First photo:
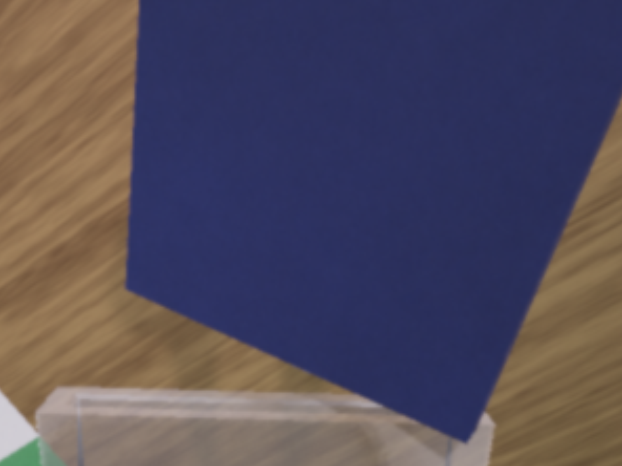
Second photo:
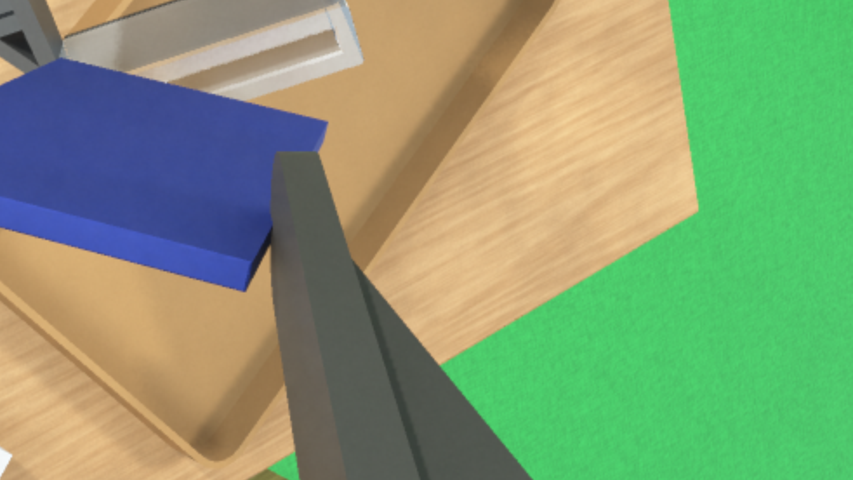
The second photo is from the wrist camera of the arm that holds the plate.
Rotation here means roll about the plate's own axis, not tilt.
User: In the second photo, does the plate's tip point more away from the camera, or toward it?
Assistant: Away
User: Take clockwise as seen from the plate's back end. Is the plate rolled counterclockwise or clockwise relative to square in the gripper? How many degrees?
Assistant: Clockwise, 11°
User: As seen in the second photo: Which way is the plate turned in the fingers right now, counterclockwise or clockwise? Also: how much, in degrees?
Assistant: Clockwise, 11°
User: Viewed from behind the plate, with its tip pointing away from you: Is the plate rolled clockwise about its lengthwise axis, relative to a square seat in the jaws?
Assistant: Yes
